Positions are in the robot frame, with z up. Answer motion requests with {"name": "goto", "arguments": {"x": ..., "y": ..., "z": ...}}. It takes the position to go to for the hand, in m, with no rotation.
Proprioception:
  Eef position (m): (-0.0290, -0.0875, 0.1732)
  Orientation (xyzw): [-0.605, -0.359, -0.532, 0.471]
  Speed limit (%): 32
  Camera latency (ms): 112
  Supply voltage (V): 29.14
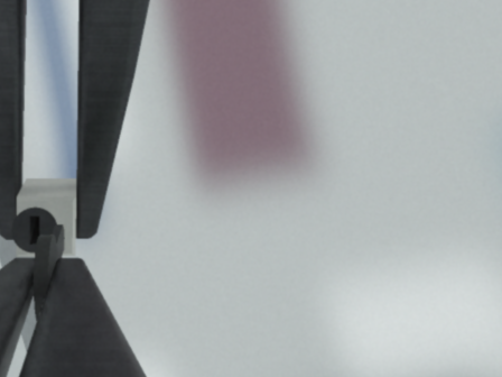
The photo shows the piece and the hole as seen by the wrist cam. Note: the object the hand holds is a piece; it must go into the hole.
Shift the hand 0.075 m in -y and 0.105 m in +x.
{"name": "goto", "arguments": {"x": 0.0760, "y": -0.1625, "z": 0.1732}}
